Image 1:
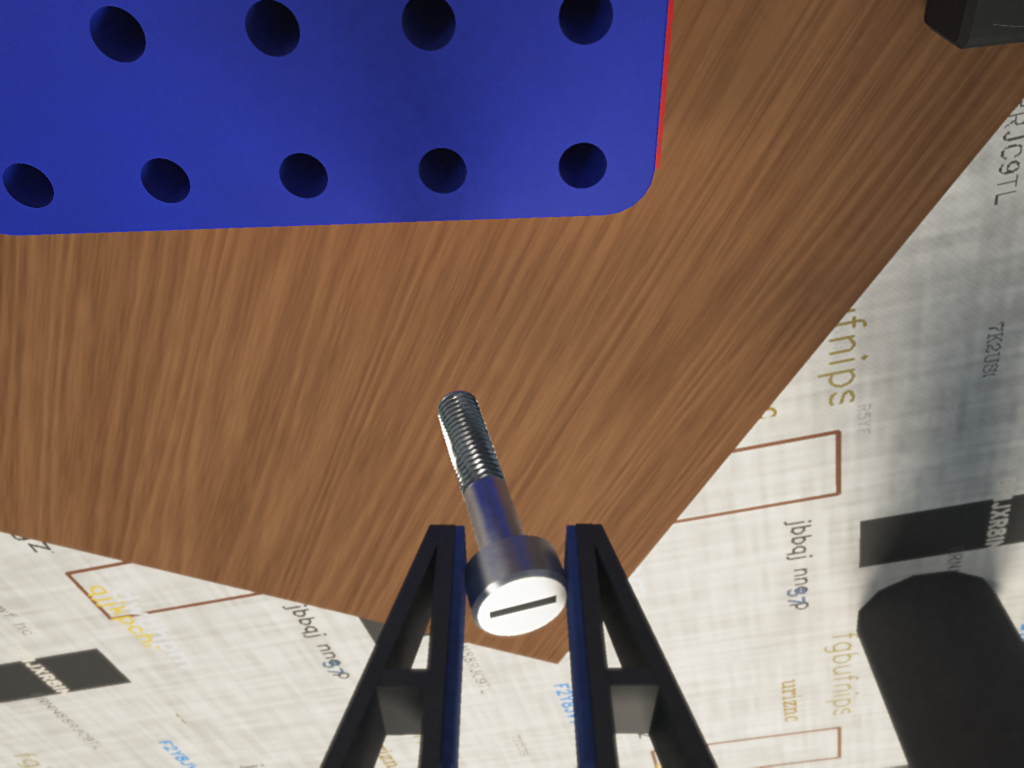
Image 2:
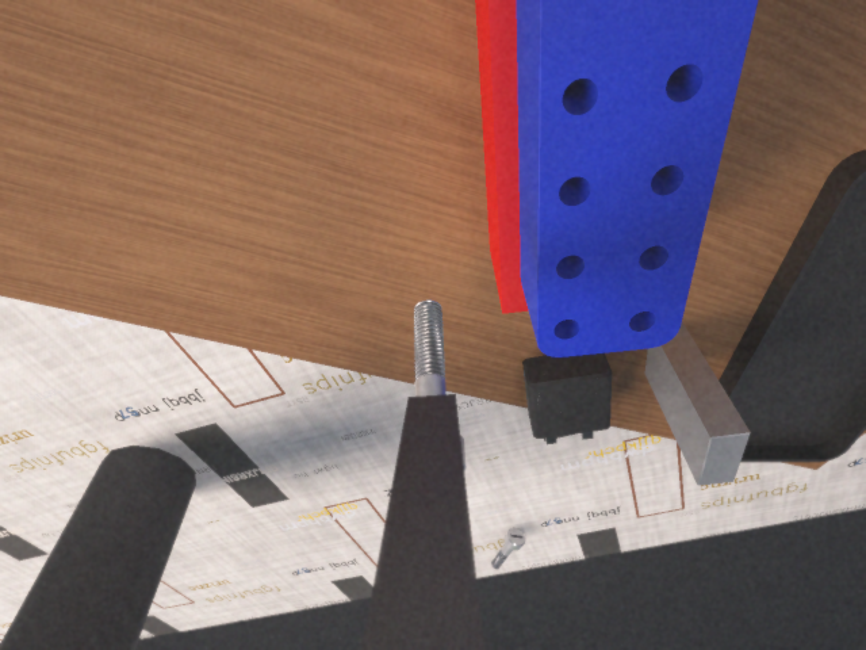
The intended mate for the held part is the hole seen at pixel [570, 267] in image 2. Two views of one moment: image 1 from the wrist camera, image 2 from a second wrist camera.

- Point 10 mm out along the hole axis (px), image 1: [438, 196]
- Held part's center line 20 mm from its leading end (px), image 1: [480, 478]
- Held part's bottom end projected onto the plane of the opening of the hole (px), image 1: [459, 366]

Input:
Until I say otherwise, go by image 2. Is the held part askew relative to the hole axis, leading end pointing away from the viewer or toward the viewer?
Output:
Toward
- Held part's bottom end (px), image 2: [428, 308]
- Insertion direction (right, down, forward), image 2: [-0.02, -0.64, 0.77]
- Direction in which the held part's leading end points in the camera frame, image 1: [-0.26, -0.61, 0.75]
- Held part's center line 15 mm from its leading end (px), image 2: [429, 353]

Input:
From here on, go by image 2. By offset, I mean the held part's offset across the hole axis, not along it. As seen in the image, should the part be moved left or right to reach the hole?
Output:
Right
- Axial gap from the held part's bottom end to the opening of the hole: 12.4 mm
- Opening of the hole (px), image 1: [442, 171]

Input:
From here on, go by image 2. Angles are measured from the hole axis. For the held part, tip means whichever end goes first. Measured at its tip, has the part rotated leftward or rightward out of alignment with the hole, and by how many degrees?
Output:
Rightward, 3°

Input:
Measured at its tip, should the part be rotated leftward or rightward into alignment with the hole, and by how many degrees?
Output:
Leftward, 3°
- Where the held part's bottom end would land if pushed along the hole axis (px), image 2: [427, 282]
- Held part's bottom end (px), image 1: [457, 405]
